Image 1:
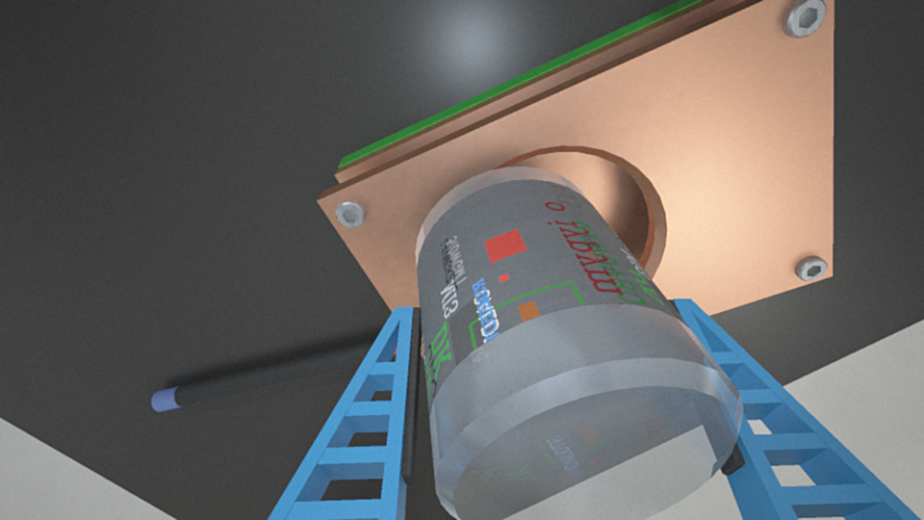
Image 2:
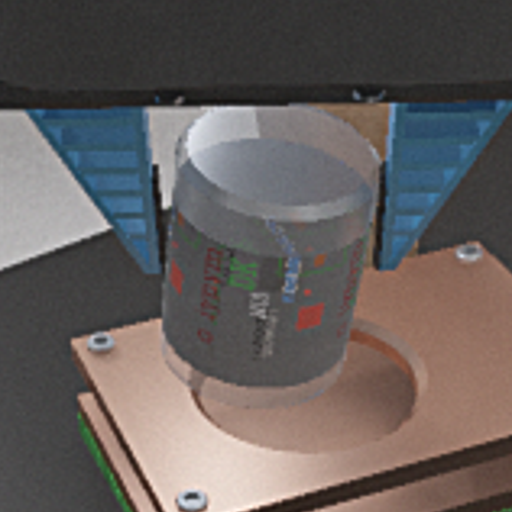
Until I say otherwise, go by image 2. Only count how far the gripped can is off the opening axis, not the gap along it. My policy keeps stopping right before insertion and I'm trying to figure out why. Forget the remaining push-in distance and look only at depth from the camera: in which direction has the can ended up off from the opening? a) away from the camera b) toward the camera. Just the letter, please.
a

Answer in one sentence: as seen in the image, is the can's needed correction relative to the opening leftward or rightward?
Its needed correction is rightward.

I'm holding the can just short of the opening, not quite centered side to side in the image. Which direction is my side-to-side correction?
Rightward.

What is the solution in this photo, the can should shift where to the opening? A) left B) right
B

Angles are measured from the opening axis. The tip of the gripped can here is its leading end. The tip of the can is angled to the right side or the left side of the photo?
It is angled to the left side.

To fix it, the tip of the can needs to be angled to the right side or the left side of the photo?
It needs to be angled to the right side.

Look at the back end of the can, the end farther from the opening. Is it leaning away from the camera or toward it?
Toward it
